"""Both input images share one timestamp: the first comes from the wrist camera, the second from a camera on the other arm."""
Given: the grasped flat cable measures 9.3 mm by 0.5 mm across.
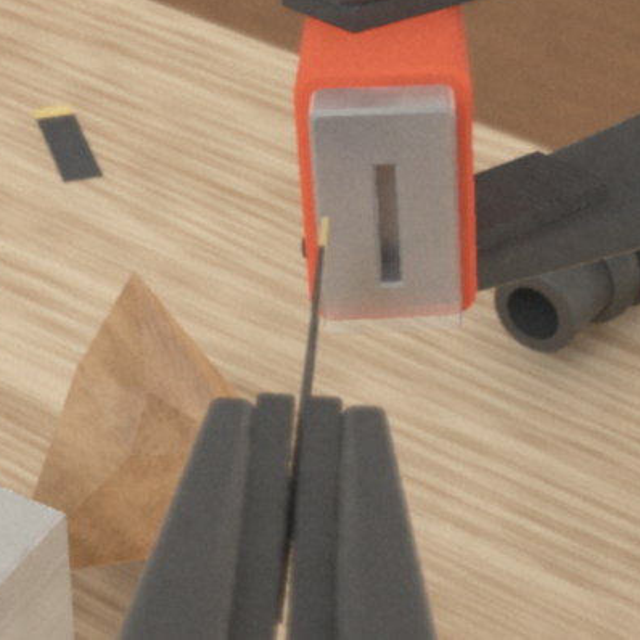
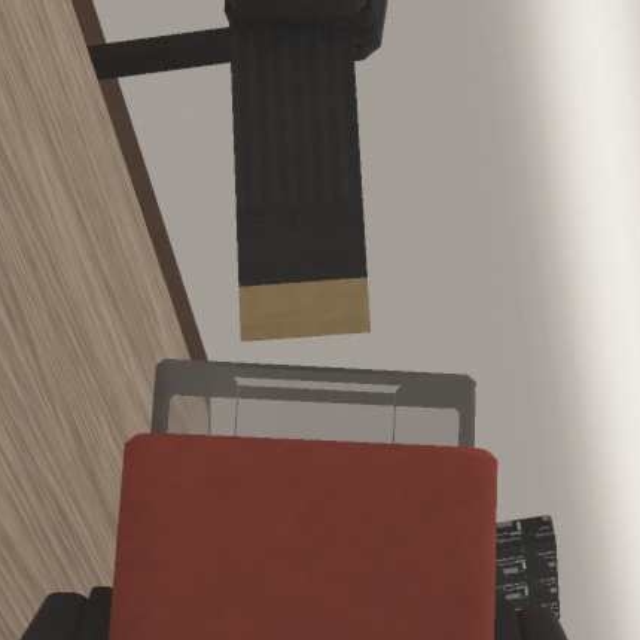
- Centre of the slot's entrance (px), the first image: x=387, y=226
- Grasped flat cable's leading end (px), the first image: x=321, y=267
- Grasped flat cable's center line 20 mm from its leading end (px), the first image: x=300, y=432
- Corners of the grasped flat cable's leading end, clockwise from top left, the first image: x=322, y=216, x=328, y=217, x=320, y=316, x=314, y=316
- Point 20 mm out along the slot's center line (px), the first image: x=386, y=354
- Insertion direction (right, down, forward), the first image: [-0.07, -0.43, 0.90]
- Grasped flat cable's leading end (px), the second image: x=305, y=336
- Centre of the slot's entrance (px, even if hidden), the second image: x=317, y=385
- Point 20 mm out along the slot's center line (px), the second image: x=331, y=109
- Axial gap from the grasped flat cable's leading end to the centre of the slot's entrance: 5 mm
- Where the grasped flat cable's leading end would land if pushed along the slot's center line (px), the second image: x=302, y=401
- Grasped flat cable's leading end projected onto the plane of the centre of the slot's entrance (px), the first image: x=324, y=240
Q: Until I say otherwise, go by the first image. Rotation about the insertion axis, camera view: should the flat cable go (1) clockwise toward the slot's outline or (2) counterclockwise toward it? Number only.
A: 2
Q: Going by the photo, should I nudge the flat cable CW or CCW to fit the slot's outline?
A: Nudge it 8° CCW.
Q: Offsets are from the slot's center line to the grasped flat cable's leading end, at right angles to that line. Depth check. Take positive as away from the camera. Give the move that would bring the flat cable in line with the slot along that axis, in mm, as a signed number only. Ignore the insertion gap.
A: -2
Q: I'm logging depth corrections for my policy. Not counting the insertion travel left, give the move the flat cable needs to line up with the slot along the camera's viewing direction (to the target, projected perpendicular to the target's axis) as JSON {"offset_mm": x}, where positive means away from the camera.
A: {"offset_mm": -2}
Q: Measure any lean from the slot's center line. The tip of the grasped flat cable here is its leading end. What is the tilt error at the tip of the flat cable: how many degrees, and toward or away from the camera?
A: 6° toward the camera
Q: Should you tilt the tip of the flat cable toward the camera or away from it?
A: away
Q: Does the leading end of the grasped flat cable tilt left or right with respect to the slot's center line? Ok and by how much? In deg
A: 1° right
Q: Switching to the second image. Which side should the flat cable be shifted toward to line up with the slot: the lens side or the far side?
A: the lens side
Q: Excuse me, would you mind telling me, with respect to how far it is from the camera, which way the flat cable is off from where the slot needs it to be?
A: Too far from the camera
